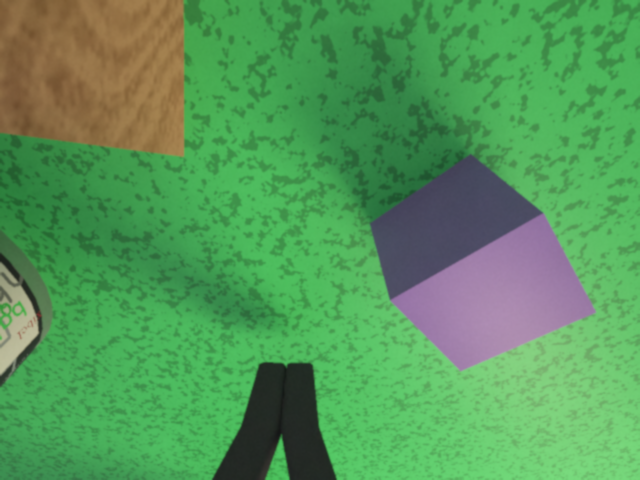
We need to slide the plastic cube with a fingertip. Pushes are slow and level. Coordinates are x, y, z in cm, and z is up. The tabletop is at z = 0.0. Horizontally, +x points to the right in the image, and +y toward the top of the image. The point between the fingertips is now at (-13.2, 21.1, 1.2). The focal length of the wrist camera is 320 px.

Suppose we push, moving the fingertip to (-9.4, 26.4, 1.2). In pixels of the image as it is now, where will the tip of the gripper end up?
(424, 239)

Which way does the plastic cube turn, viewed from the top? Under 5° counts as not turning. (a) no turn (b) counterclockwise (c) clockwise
c

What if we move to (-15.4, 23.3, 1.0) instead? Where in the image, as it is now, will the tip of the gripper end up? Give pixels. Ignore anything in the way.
(212, 320)

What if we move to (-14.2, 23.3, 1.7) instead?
(245, 339)
